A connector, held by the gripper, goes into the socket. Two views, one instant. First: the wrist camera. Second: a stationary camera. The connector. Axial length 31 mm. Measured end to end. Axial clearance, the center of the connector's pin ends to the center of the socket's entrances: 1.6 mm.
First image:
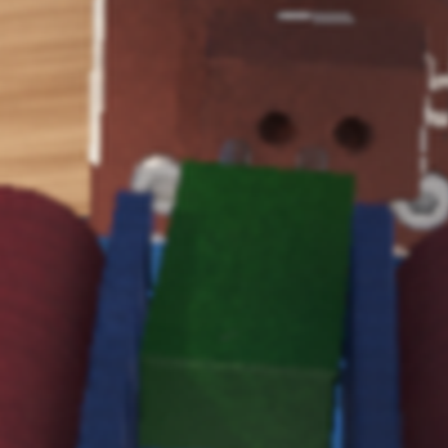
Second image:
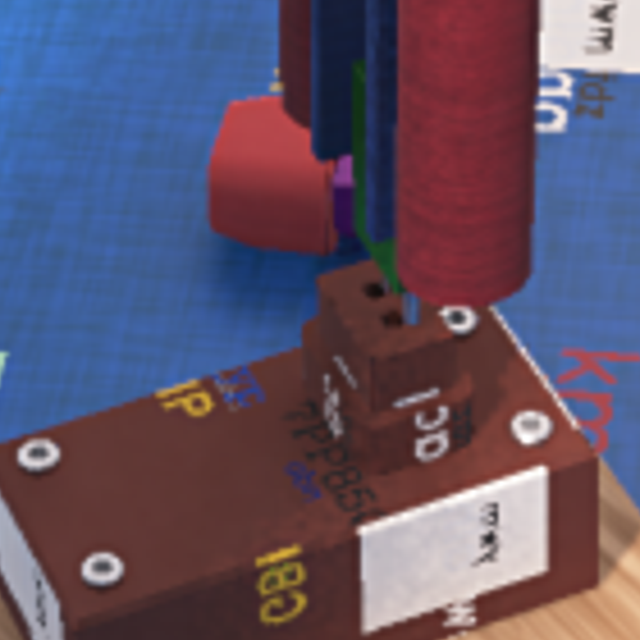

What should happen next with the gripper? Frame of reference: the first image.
Tilt the connector's tail end 2.7 degrees right, pivoting on its tip. Shift the connector 2.5 mm right and 0.9 mm to the near side. Then guide it straight in.
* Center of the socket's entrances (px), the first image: [313, 133]
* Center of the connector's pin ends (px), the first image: [274, 155]
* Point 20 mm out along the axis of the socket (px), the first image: [309, 285]
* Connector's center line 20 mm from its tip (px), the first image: [251, 310]
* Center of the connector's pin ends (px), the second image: [401, 303]
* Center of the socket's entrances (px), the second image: [384, 303]
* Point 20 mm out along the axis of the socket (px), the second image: [379, 161]
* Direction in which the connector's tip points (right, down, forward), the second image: [0.04, 0.73, 0.68]
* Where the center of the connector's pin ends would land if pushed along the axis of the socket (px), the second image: [402, 314]
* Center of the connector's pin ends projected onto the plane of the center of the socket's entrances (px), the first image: [275, 144]
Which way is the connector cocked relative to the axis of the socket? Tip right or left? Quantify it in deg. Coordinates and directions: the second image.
Left, 1.0 degrees
